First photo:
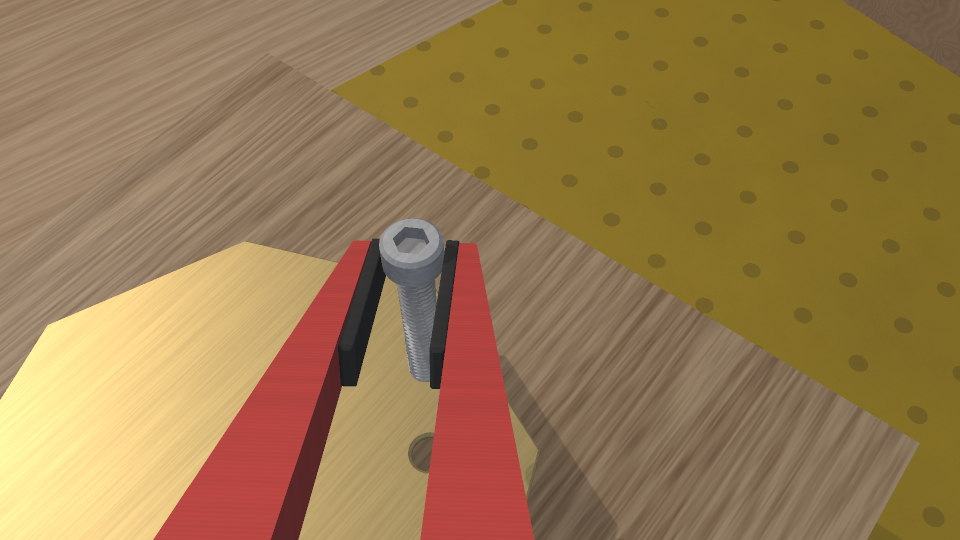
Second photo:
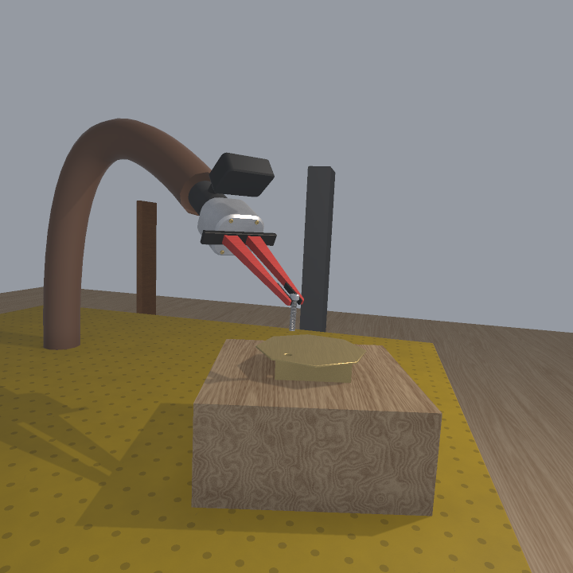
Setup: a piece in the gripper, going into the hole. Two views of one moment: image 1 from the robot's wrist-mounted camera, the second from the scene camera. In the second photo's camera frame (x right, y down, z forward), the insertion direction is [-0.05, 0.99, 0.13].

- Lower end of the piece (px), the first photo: (425, 368)
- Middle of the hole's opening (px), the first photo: (430, 452)
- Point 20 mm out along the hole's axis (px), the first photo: (424, 408)
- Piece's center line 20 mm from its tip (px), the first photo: (418, 304)
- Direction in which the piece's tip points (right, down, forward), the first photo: [0.01, 0.59, 0.81]
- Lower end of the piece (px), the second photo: (292, 330)
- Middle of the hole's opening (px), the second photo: (288, 354)
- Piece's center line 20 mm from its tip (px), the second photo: (293, 310)
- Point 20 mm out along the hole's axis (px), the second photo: (289, 335)
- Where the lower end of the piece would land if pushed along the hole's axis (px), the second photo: (290, 356)
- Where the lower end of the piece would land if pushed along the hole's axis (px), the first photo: (433, 429)
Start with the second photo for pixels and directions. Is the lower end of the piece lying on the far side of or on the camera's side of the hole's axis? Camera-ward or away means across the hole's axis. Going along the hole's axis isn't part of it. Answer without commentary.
Camera's side
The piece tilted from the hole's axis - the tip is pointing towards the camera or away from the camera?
Away
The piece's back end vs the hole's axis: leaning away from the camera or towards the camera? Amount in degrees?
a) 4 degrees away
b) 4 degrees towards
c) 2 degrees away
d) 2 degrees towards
d
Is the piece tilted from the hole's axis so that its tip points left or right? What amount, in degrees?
1 degree left
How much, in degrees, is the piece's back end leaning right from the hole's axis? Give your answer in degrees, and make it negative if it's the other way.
1
